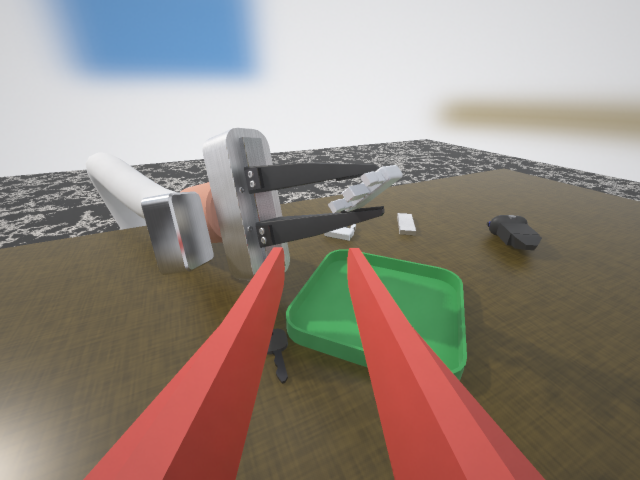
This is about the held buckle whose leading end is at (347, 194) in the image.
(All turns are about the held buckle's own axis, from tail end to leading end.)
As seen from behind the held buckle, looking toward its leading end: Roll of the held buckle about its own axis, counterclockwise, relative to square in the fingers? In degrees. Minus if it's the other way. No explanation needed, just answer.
-28

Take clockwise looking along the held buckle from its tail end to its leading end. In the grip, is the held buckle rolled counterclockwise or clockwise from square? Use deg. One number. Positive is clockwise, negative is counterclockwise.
28
